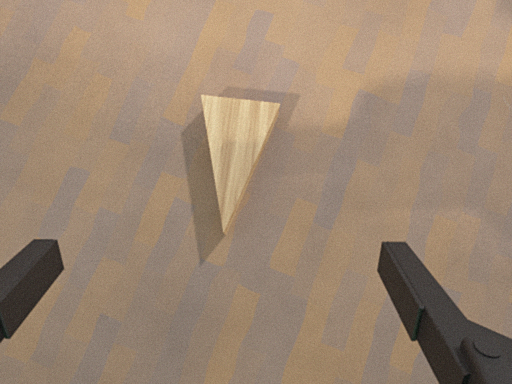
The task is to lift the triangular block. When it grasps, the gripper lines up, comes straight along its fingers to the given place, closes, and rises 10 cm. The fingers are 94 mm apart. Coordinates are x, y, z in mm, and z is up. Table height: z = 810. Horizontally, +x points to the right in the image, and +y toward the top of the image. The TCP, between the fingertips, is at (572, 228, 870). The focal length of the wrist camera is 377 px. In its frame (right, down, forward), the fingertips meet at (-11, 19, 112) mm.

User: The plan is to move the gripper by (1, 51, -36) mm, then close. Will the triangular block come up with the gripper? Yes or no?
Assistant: No

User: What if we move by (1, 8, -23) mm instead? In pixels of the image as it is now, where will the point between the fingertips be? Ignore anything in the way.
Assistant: (230, 235)

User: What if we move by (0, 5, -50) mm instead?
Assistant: (231, 246)

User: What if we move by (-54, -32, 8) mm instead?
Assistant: (6, 380)

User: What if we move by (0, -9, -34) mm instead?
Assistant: (227, 281)

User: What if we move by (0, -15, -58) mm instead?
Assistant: (231, 293)
